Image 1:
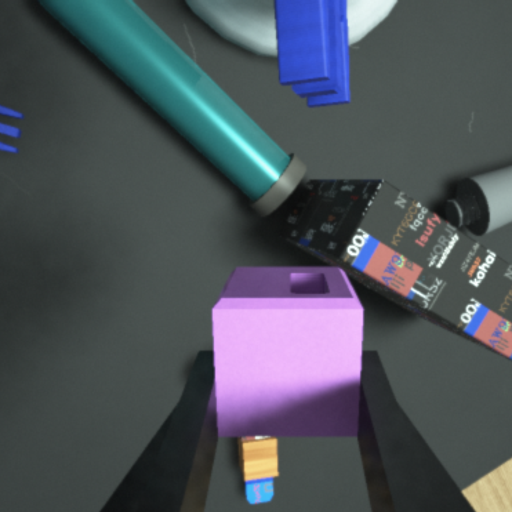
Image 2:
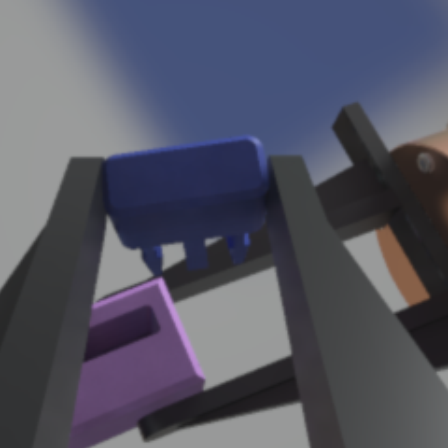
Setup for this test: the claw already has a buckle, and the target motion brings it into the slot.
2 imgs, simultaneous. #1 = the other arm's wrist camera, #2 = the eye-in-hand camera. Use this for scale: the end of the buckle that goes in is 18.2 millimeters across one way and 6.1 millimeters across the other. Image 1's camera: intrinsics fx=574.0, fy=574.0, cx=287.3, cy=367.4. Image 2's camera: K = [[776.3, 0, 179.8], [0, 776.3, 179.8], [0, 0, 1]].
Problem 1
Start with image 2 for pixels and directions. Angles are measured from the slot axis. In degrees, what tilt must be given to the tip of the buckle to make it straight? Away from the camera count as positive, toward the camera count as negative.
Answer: -5°
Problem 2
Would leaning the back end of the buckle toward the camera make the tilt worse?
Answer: Yes
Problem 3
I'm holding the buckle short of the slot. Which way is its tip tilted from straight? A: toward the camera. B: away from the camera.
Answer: B
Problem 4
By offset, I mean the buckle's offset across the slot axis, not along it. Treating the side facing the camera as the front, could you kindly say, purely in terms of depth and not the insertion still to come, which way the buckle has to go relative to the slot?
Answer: Toward the front
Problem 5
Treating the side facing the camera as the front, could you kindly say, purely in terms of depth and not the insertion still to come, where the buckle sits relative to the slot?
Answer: Behind it
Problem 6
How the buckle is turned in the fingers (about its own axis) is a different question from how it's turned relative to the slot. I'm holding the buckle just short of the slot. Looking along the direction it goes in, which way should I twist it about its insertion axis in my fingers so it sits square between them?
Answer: Clockwise
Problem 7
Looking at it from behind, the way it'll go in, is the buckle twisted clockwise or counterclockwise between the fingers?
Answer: counterclockwise
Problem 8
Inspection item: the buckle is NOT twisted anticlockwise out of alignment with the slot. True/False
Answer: True
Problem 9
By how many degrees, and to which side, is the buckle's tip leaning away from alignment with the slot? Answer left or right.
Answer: 5 degrees, right
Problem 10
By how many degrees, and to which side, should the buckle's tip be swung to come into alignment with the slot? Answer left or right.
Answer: 5 degrees, left
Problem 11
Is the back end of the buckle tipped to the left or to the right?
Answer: left
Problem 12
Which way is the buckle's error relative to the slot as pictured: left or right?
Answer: Right
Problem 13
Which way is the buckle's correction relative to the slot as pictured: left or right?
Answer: Left
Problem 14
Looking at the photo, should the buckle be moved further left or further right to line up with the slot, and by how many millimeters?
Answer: Further left, 16 mm
